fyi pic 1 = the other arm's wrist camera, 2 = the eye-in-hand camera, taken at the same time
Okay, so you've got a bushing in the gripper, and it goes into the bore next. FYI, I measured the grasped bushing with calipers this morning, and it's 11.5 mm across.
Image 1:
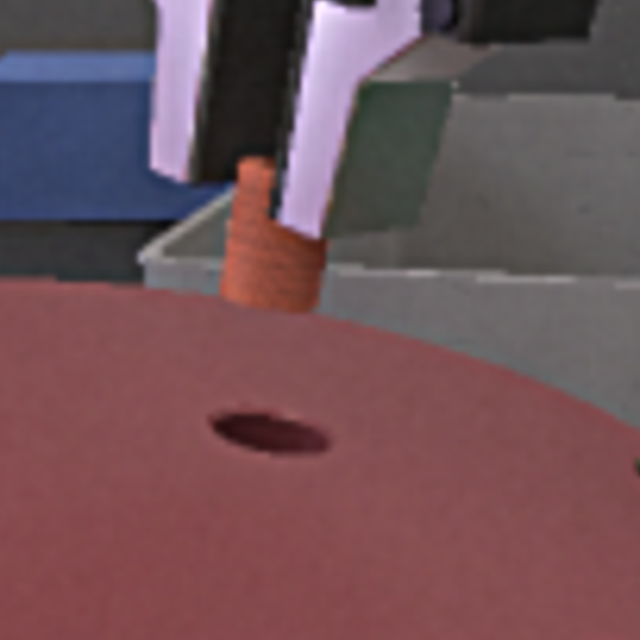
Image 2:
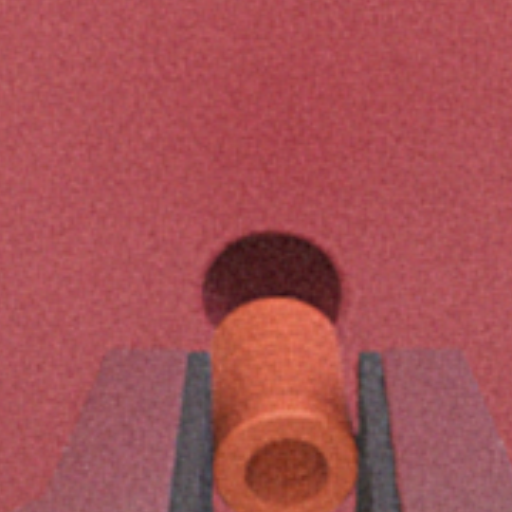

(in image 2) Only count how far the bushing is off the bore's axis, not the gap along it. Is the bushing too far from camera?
No
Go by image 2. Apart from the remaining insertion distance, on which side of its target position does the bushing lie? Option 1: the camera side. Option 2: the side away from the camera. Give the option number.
1
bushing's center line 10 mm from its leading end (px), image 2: [281, 426]
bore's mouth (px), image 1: [272, 430]
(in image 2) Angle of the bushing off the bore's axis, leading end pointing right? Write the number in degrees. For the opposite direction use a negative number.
-4
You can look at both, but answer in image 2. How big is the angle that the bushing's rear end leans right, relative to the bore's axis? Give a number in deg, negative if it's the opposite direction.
4
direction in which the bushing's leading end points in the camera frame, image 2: [-0.07, -0.41, 0.91]
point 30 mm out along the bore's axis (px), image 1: [313, 185]
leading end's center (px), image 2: [273, 353]
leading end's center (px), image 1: [268, 300]
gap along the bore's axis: 16.5 mm
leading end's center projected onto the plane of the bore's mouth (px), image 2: [275, 264]
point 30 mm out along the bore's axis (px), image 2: [269, 486]
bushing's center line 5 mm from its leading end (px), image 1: [275, 257]
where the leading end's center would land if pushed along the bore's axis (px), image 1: [246, 434]
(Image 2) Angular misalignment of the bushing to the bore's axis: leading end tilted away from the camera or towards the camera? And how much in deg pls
4 degrees towards
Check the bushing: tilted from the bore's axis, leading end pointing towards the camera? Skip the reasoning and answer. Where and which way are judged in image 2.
yes
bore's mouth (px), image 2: [272, 298]
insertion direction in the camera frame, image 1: [-0.15, 0.95, 0.27]
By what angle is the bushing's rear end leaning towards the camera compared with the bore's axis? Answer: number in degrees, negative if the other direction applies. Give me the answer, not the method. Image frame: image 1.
-6
